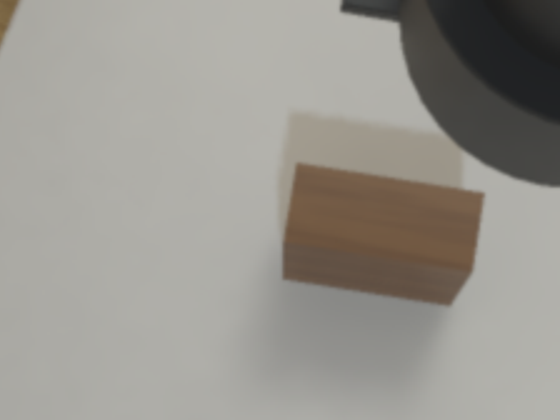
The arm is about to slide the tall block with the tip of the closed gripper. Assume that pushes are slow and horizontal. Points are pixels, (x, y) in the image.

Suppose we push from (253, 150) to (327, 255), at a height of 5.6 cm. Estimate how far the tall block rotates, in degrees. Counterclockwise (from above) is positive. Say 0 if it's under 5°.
23
